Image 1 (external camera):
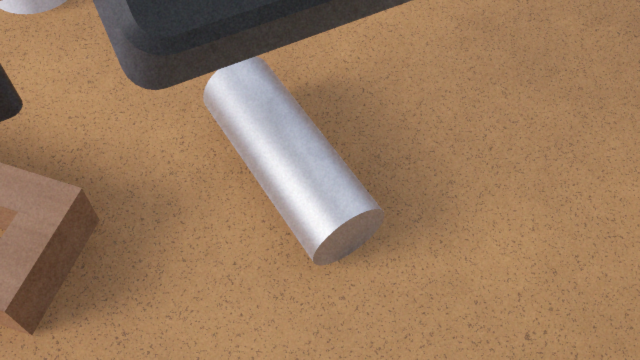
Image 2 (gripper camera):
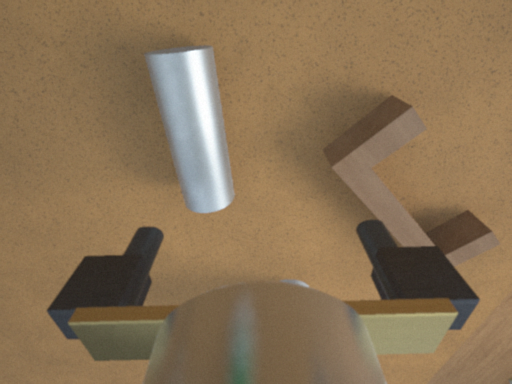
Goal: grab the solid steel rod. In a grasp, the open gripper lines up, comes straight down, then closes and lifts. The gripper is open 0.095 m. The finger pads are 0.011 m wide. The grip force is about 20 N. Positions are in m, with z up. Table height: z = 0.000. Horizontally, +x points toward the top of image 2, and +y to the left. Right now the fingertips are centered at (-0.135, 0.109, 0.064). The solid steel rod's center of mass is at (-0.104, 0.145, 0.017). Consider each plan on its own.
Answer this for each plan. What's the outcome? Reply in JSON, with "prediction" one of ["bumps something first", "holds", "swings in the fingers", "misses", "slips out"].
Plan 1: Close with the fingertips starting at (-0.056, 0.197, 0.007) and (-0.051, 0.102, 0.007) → {"prediction": "slips out"}
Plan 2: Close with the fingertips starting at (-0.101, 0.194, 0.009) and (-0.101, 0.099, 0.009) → {"prediction": "holds"}
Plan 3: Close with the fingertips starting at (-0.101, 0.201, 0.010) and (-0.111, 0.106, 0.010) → {"prediction": "holds"}
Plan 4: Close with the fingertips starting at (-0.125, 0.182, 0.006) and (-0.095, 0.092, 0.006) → {"prediction": "holds"}
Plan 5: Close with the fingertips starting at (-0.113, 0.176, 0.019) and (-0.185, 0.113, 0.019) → {"prediction": "slips out"}
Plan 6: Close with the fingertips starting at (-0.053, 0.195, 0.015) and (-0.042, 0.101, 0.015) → {"prediction": "misses"}
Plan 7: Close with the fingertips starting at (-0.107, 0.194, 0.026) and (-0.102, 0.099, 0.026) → {"prediction": "slips out"}
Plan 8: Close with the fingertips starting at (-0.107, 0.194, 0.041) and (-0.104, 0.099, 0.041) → {"prediction": "misses"}
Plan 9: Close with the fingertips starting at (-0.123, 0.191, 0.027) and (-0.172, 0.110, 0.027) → {"prediction": "slips out"}
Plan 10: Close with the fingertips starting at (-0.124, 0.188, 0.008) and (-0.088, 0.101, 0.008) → {"prediction": "holds"}
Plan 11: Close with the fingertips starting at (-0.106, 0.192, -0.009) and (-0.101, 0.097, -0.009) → {"prediction": "bumps something first"}
